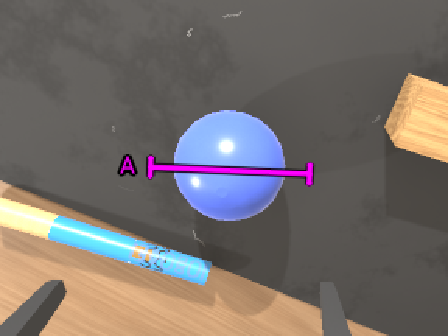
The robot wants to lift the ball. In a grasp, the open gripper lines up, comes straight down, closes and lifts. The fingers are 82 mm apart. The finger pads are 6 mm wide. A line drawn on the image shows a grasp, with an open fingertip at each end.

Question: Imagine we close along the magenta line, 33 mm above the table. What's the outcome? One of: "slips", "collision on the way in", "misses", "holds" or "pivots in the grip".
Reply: holds
